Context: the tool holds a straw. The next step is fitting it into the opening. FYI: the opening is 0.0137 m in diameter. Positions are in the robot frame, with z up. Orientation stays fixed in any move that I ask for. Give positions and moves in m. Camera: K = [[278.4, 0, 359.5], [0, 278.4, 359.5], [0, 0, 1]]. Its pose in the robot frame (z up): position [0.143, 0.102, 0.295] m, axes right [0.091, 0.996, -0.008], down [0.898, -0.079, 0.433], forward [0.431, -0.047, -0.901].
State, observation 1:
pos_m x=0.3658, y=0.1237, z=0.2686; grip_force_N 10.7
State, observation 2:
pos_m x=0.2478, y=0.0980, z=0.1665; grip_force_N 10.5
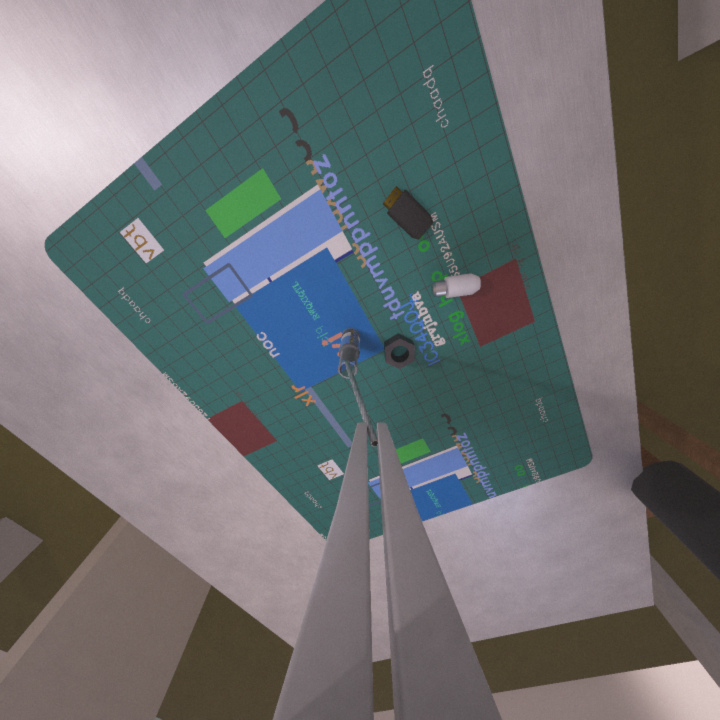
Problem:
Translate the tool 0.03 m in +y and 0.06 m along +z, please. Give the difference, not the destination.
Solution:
x=0.0000, y=0.0300, z=0.0600
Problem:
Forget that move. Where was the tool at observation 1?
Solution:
x=0.3658, y=0.1237, z=0.2686
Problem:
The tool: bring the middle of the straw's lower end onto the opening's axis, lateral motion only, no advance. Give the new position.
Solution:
x=0.2552, y=0.0977, z=0.1665
